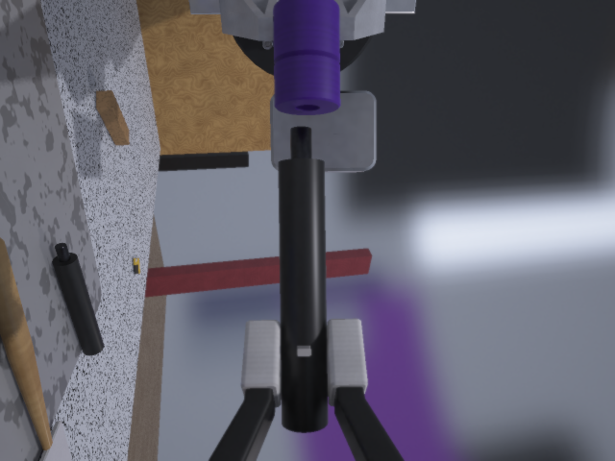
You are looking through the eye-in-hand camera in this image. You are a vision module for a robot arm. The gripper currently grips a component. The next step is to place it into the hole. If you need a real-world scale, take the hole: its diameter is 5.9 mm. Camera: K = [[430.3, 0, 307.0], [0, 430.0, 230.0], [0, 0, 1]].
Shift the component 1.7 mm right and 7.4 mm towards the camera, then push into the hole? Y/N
Yes. It's already straight, so go ahead.

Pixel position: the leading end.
(300, 128)

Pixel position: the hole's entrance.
(307, 107)

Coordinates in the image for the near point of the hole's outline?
(307, 104)

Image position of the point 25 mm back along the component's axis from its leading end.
(302, 226)

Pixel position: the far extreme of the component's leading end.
(300, 131)

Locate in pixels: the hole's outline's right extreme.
(319, 107)

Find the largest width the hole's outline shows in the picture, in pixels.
25

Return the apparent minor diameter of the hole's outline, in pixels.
6

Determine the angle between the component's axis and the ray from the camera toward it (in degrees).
77

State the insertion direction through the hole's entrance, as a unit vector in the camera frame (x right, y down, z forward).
[-0.01, -1.00, -0.03]

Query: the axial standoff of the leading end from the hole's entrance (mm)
3.4

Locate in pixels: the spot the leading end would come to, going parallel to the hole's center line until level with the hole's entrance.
(300, 115)

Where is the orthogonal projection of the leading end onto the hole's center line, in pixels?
(307, 122)

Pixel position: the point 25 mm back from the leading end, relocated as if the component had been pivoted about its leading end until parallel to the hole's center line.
(302, 226)
